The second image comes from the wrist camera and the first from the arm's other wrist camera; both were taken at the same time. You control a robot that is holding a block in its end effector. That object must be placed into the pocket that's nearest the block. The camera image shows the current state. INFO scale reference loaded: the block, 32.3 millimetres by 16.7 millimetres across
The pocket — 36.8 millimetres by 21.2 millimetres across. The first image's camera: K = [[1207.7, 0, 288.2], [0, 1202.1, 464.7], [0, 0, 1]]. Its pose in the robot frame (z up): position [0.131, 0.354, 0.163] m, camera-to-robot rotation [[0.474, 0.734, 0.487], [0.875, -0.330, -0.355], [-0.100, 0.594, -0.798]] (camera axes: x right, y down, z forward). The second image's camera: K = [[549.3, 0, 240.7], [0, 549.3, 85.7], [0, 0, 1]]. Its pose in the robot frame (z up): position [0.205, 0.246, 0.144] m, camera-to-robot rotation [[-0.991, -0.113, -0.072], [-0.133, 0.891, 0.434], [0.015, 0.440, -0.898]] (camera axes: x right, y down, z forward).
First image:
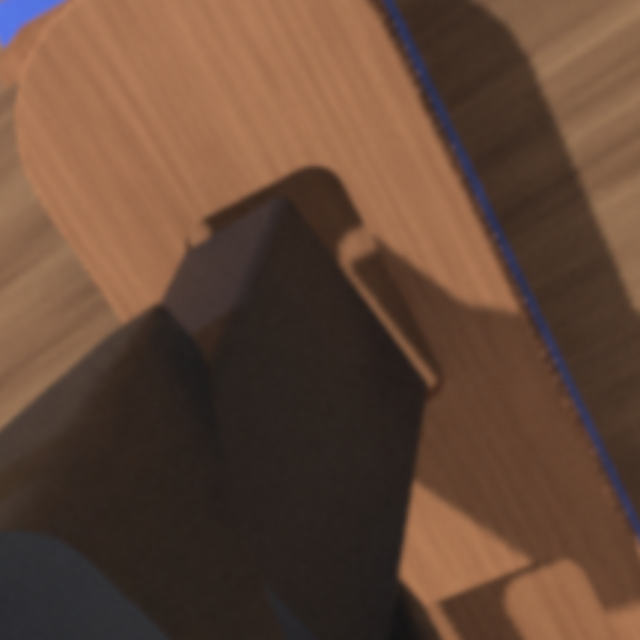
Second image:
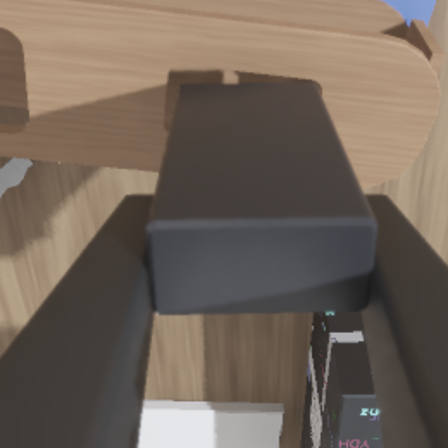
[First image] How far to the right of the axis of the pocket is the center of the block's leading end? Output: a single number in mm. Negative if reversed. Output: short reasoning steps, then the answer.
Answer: Leading end at (308, 320), pocket at (319, 314)
Gap along the axis ≈ 3.3 mm
Pushed straight in, it lands at (308, 309)
Its miss has a component of 11.0 px to the left
Scale that way ≈ 7.81 px/mm
Offset = 11.0 / 7.81 = 1.4 mm
So: -1.4
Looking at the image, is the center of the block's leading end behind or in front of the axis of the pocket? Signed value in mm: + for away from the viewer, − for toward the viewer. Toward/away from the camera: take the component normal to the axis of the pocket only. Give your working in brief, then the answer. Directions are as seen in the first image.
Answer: The first image: leading end at (308, 320), pocket at (319, 314)
The second image: leading end at (247, 115), pocket at (241, 109)
Let g be the gap along the axis, d the offset away from the first image's camera, and s the offset to the right in the first image
s ≈ -1.4 mm
In the first image it looks 0.7 mm out along the axis: 0.45 g + 0.89 d + 0.01 s = 0.7
In the second image it looks 1.3 mm out along the axis: 0.57 g - 0.45 d + 0.68 s = 1.3
Solving: g = 3.3 mm, d = -0.9 mm
So: -0.9
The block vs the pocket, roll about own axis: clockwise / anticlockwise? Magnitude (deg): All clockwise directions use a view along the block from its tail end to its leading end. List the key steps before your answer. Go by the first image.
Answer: Across its leading end, its midline runs from (235, 226) to (376, 407)
Matched to the pocket, that would run from (249, 219) to (363, 412)
So it's rolled about 8° anticlockwise
So: anticlockwise, 8 deg
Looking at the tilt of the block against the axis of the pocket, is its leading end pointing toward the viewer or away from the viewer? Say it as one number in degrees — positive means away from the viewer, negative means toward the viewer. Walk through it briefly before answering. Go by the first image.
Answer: Leading end at (308, 320)
30 mm back along its center line: (262, 469)
If it were straight, that would be at (312, 450)
The difference has a component of 20.9 px away from the viewer
At about 7.87 px/mm, that's 20.9 / 7.87 = 2.7 mm
Its tail end leans asin(2.7 / 30) = 5° that way, so its leading end points toward the viewer
So: -5
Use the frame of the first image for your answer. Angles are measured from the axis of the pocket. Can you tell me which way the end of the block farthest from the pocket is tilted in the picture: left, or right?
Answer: Left
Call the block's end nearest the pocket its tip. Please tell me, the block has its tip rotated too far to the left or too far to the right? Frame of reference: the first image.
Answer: Too far to the right.
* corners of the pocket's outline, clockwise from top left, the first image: (174, 233), (327, 154), (453, 390), (313, 452)
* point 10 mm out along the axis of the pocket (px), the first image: (321, 351)
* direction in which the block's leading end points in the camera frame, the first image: [0.18, -0.62, 0.76]
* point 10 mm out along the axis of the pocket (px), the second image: (241, 134)
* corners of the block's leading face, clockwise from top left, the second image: (181, 85), (314, 84), (311, 142), (183, 144)
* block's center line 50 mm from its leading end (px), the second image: (260, 250)
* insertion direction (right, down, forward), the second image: [0.00, -0.54, 0.84]
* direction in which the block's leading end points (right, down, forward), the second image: [-0.03, -0.36, 0.93]
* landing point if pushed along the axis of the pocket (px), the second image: (247, 107)
